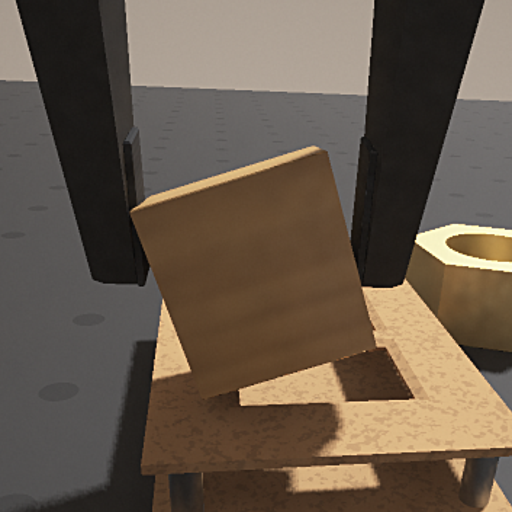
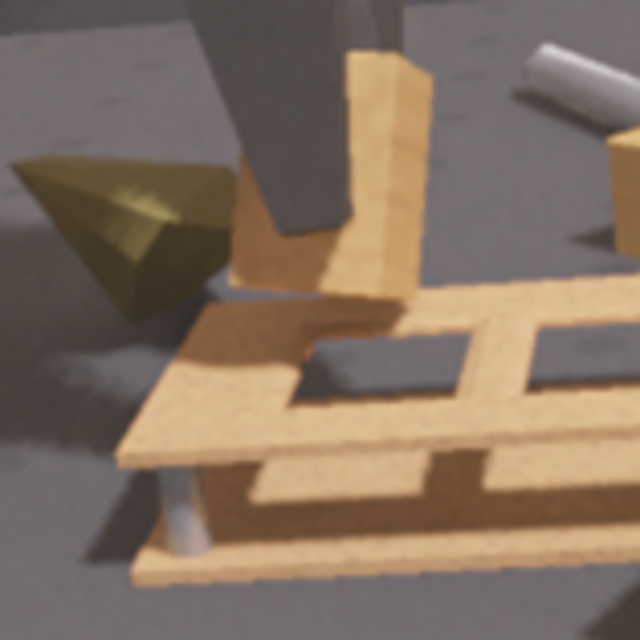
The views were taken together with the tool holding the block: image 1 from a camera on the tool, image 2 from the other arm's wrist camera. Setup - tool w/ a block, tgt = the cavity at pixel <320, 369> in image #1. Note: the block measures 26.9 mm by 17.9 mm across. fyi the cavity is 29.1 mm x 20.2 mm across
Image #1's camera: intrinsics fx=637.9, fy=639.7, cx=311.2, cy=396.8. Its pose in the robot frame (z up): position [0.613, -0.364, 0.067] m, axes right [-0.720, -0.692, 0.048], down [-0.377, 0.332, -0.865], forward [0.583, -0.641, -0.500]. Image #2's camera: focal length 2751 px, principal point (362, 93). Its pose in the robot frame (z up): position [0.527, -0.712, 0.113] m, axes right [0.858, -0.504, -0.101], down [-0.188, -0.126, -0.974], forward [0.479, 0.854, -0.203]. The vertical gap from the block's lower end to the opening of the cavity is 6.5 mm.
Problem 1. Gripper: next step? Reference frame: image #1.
Tilt the block's top 18.5° right and 5.2° to the near side, pivoting on its bottom. Turn it 2.8° counterclockwise, as seen from its top. Move the block 6 mm right and 8 mm to the far side. Then push it straight in.
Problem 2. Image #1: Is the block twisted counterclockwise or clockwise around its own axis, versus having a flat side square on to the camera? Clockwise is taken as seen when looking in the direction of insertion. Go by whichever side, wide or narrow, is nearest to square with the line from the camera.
clockwise
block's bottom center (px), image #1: (286, 354)
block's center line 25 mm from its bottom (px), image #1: (236, 197)
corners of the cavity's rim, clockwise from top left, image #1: (234, 346), (386, 343), (416, 395), (240, 401)
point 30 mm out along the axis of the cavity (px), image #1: (331, 194)
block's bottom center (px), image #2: (325, 293)
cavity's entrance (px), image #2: (381, 359)
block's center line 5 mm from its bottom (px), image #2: (328, 252)
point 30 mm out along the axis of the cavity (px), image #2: (355, 113)
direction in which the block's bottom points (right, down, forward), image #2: [-0.08, 0.99, -0.08]
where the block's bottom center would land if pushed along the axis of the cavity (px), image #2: (331, 345)
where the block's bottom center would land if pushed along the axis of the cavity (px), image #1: (285, 390)
